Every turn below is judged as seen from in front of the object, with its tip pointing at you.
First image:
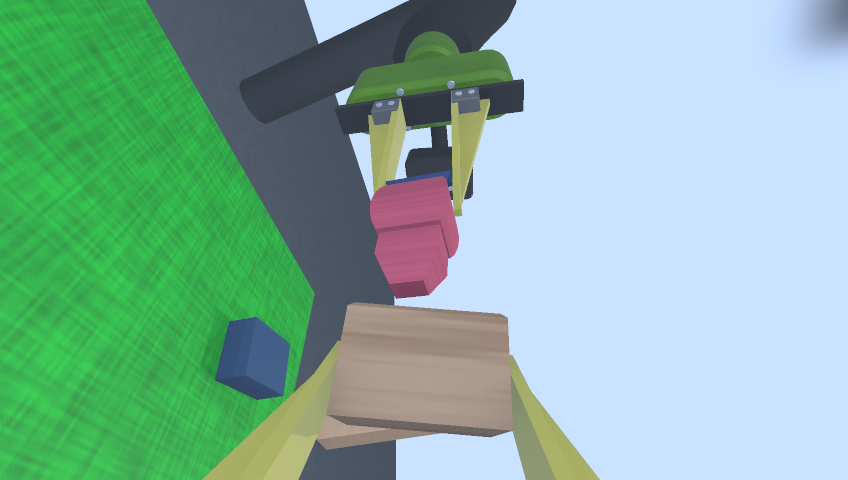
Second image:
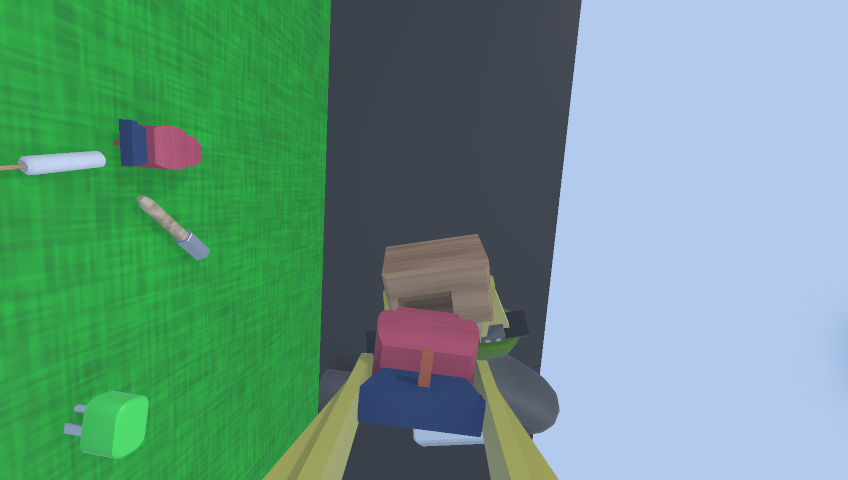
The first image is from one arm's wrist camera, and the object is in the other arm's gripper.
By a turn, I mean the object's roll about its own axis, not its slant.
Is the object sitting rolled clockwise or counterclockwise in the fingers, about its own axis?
Counterclockwise
